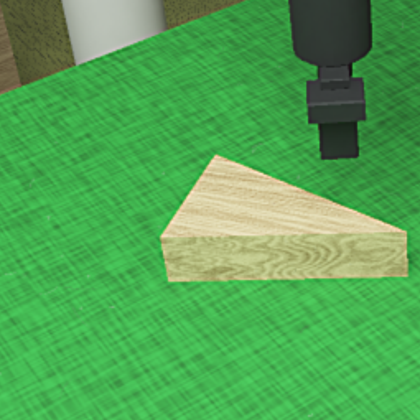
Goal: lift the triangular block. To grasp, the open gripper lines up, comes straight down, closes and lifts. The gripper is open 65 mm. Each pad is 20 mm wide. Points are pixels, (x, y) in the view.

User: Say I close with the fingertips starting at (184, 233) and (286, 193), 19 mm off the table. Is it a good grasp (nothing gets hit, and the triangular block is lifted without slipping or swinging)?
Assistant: No.
